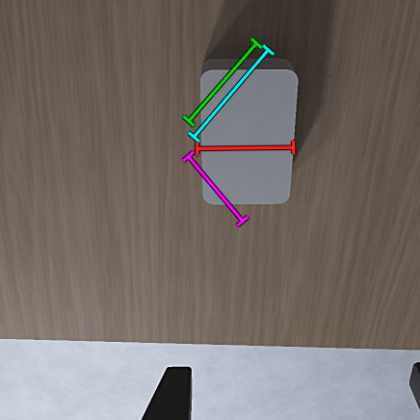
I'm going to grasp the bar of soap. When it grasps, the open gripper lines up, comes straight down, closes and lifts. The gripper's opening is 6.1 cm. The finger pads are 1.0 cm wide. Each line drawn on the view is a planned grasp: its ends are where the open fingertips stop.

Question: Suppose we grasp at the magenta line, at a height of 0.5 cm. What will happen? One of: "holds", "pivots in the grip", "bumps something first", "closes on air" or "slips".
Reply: slips
